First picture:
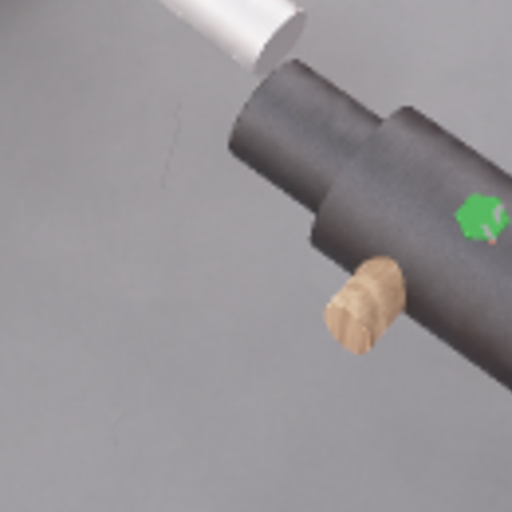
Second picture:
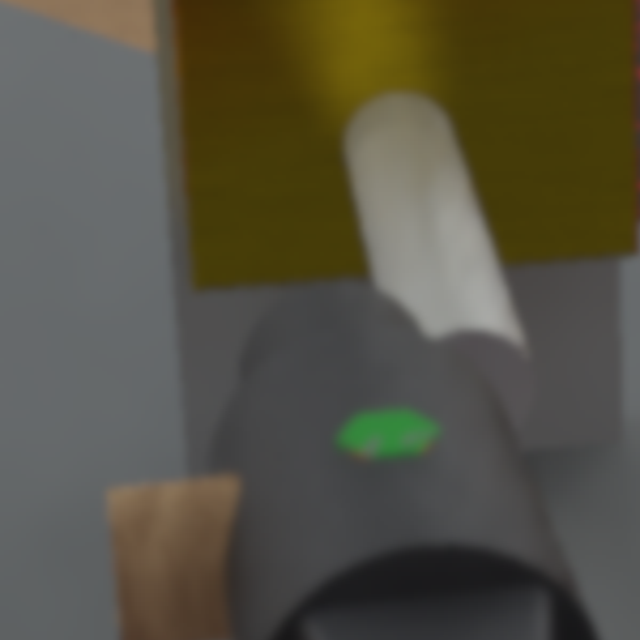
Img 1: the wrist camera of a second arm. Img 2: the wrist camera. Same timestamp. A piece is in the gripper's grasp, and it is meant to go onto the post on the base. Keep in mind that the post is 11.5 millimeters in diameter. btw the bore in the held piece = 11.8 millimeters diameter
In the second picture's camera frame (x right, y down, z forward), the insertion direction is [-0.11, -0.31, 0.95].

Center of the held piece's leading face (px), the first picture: [264, 106]
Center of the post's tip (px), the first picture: [280, 44]
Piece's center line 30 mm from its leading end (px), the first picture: [439, 231]
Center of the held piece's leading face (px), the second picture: [334, 370]
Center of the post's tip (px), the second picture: [469, 389]
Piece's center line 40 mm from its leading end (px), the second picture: [404, 621]
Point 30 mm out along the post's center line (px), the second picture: [520, 569]
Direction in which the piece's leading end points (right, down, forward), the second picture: [-0.15, -0.28, 0.95]
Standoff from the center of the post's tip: 7.1 mm
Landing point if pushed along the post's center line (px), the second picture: [328, 332]
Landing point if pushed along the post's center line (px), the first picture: [225, 76]

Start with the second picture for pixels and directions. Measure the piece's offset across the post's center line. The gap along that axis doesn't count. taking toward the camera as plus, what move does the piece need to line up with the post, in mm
-8.2 mm

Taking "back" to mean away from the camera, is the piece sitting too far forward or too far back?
too far forward

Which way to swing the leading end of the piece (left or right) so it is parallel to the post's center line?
Right

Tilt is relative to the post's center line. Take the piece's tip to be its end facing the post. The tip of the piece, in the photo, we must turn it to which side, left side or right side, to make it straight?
right

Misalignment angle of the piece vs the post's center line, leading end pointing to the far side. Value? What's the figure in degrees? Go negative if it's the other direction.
1

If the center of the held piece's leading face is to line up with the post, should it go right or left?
Right

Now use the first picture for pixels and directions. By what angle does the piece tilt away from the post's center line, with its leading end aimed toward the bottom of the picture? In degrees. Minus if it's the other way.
3
